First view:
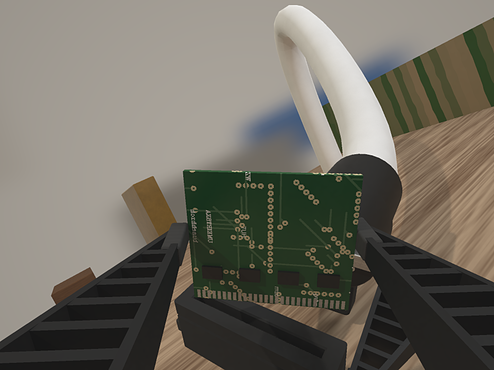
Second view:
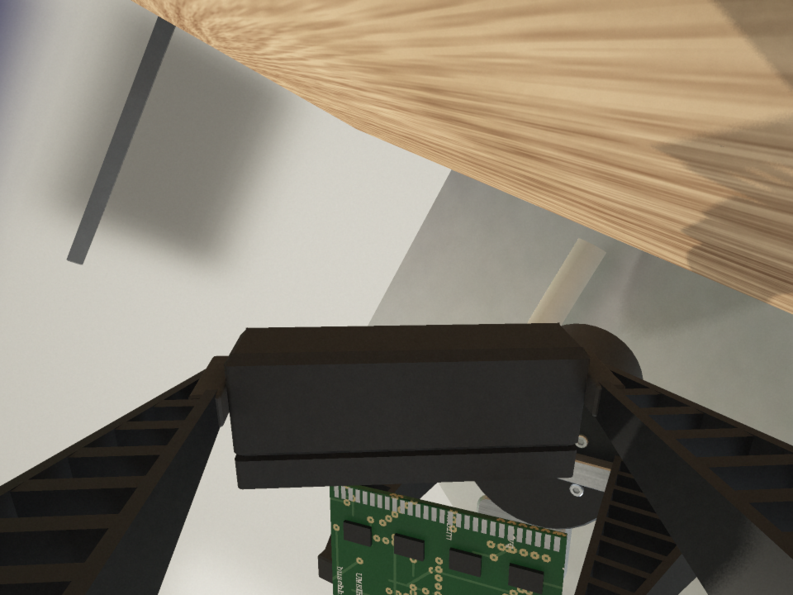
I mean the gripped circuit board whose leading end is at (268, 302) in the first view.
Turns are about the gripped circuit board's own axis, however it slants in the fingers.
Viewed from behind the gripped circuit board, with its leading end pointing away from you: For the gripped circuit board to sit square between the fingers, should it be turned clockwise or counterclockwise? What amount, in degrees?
10 degrees counterclockwise
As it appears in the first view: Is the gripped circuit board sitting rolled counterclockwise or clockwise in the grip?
Clockwise
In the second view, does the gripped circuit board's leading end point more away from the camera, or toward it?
Toward
